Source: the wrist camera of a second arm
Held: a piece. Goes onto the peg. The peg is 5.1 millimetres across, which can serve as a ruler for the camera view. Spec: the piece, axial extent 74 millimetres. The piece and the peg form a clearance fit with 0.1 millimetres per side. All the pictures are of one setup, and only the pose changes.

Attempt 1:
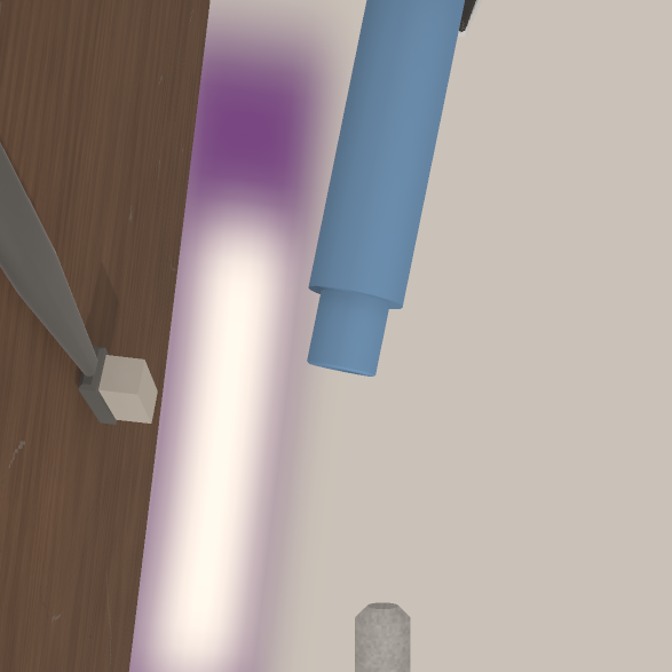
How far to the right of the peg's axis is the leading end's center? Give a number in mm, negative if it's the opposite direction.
-5
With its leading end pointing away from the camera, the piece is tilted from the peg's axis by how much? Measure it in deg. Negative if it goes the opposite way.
2
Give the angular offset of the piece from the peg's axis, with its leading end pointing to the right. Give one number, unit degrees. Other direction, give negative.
-11
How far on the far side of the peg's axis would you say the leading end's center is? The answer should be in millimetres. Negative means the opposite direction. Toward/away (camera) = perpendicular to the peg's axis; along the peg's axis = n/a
32
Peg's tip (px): [382, 605]
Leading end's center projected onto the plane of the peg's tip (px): [340, 555]

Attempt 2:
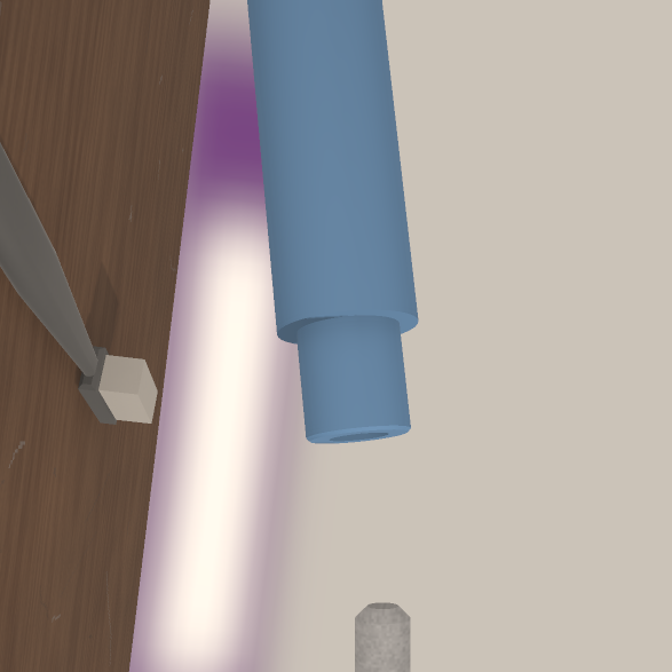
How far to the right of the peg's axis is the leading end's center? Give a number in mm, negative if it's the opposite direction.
-2
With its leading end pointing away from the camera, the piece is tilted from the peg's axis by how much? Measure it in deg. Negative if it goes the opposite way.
-6
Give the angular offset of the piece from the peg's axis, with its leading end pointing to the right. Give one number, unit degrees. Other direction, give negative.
6
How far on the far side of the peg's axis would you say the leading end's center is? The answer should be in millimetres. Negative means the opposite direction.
-3
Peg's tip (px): [382, 605]
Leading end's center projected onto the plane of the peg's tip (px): [358, 614]

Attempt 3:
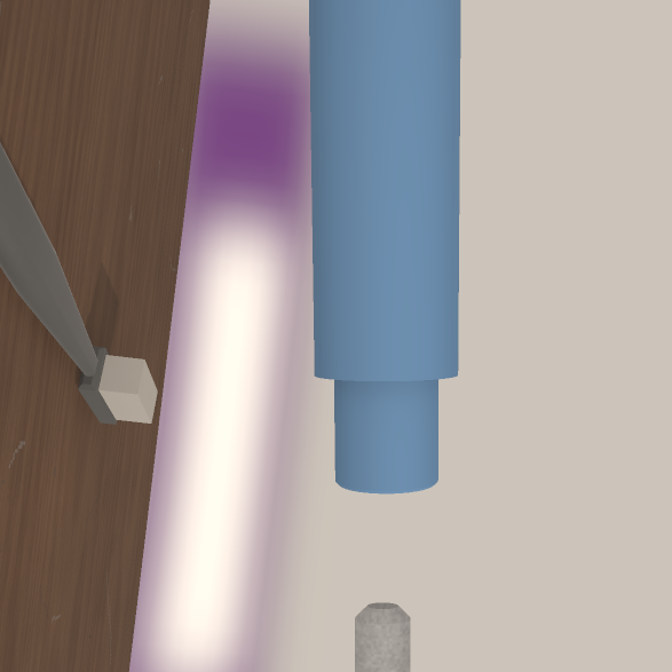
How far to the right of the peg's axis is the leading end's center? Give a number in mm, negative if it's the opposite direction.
0
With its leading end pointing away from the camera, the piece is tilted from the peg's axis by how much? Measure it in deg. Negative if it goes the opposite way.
9
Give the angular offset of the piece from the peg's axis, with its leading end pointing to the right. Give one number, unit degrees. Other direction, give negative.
0
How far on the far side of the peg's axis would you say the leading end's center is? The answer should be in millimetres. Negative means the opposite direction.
-2
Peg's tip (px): [382, 605]
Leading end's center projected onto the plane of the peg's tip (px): [386, 609]
